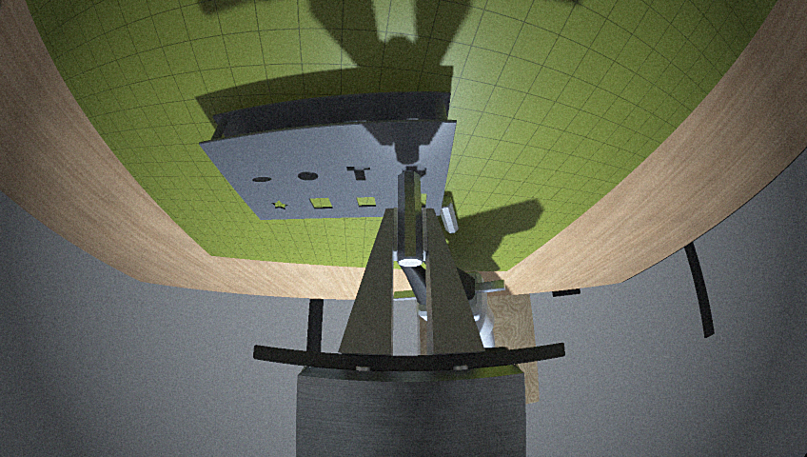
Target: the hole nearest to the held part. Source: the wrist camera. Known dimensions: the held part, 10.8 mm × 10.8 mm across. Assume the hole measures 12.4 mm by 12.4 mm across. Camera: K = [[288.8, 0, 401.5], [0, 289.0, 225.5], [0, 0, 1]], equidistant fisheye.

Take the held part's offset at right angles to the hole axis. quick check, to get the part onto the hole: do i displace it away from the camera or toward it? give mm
away from the camera, 6 mm
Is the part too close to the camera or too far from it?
Too close
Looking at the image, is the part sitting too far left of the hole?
Yes
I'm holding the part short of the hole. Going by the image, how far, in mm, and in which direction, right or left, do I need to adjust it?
3 mm, right
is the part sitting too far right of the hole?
no
